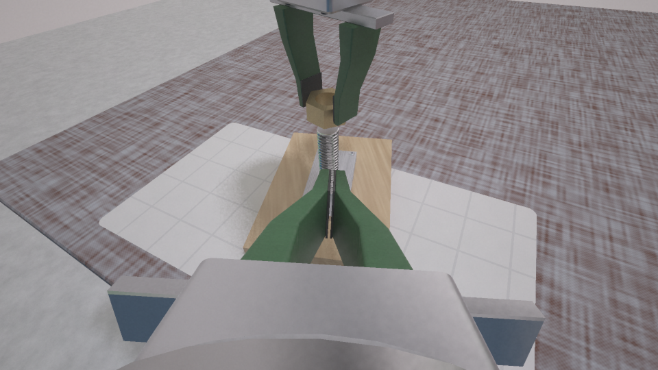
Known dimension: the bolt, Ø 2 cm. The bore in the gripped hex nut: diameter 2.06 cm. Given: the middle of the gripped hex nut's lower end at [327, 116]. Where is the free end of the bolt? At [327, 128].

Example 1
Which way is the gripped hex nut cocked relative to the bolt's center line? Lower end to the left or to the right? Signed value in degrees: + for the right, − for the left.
-2

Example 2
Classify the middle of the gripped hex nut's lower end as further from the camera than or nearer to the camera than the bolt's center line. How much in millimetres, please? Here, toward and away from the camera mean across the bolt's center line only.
nearer, 1.4 mm

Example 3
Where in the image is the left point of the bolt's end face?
[317, 128]

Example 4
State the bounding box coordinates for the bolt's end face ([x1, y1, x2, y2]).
[317, 122, 337, 134]

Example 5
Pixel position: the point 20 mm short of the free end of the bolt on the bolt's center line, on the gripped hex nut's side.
[326, 108]

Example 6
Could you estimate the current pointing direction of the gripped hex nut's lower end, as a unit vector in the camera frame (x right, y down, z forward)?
[-0.01, 0.69, 0.72]

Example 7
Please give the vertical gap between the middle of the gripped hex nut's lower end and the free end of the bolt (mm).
12.6 mm

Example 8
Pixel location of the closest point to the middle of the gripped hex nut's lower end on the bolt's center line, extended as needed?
[327, 116]

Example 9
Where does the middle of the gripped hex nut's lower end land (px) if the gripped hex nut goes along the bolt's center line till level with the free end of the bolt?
[328, 129]
